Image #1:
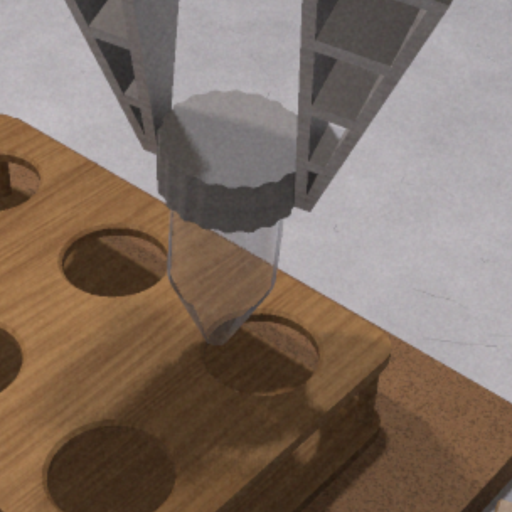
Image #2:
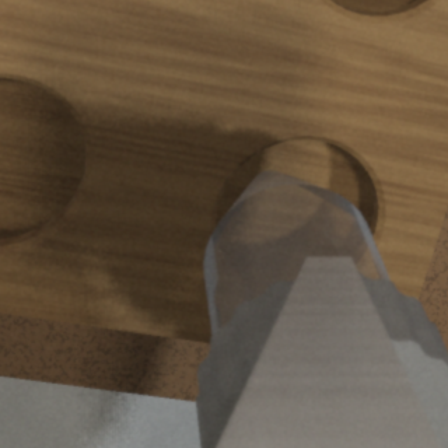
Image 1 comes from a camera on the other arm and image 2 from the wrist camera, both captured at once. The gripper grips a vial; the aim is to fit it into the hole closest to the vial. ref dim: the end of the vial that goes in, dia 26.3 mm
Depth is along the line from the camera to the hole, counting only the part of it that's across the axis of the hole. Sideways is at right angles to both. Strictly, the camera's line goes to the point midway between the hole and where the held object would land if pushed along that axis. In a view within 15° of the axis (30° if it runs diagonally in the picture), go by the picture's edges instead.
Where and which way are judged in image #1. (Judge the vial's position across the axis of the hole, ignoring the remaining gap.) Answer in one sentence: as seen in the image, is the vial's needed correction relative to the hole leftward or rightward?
Its needed correction is rightward.
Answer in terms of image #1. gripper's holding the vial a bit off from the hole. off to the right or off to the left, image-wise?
to the left
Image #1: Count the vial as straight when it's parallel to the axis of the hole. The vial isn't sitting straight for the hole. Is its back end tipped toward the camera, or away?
Toward
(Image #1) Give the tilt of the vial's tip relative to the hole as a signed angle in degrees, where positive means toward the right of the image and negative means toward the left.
-3°
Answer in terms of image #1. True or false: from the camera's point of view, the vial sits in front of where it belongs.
True
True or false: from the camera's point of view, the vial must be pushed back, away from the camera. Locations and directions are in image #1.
True
